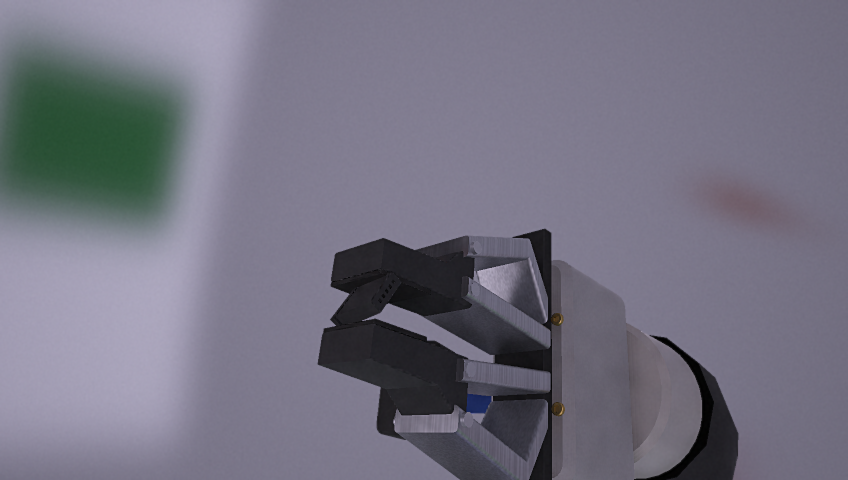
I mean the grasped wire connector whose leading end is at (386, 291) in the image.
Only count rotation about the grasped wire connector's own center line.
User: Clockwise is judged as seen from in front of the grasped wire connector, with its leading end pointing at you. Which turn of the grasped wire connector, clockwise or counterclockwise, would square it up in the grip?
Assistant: Counterclockwise

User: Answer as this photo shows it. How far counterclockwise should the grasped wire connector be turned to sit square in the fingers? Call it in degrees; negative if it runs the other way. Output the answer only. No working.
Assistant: 30.9

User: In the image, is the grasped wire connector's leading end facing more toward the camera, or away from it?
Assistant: Toward
